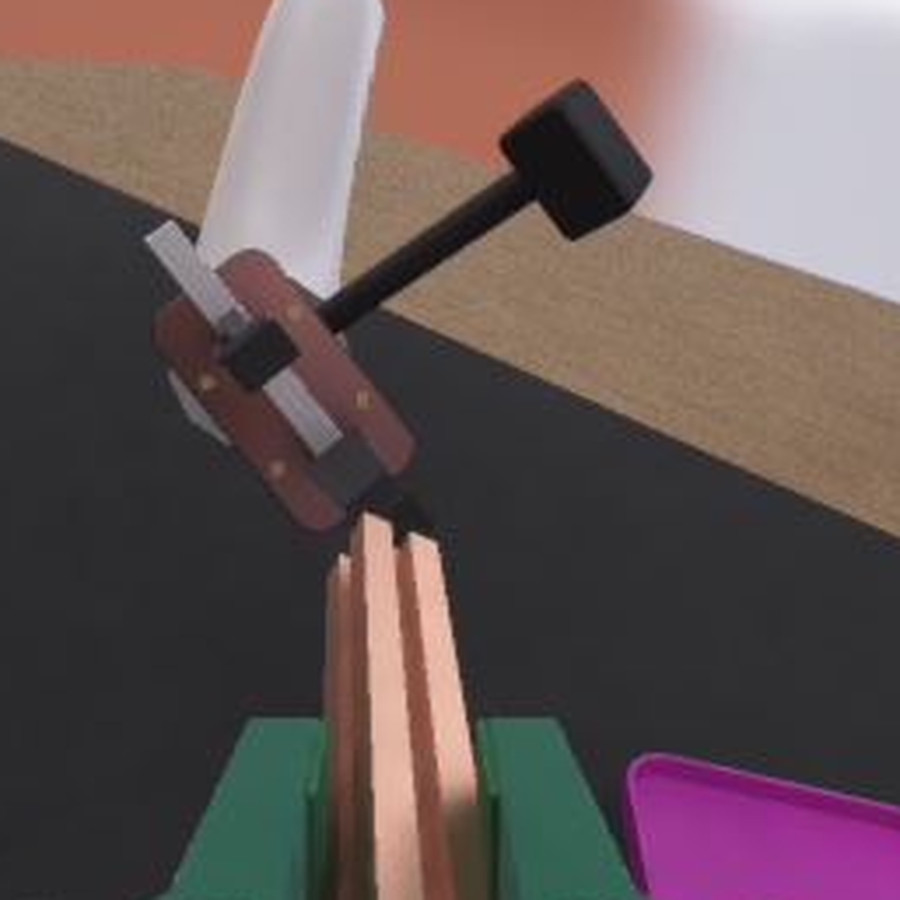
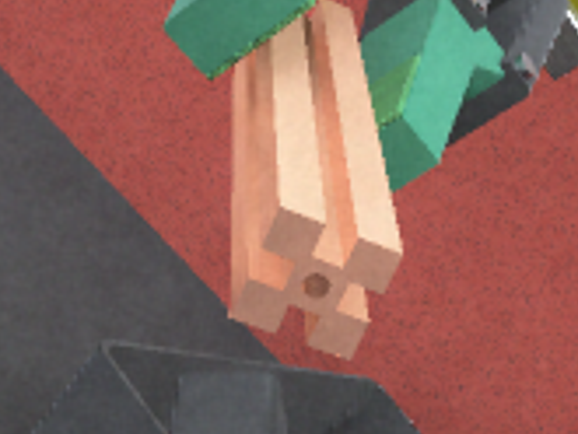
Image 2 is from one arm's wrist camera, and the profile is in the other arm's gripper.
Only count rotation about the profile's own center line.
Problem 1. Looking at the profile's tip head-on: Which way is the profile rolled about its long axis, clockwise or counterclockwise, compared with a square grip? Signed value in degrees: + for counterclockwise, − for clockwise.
27
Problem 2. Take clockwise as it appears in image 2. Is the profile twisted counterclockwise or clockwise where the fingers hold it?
counterclockwise
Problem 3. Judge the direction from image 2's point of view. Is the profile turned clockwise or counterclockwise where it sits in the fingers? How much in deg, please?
counterclockwise, 27°
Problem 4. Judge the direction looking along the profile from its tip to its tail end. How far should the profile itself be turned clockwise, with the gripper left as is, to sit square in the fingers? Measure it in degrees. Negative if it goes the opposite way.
27
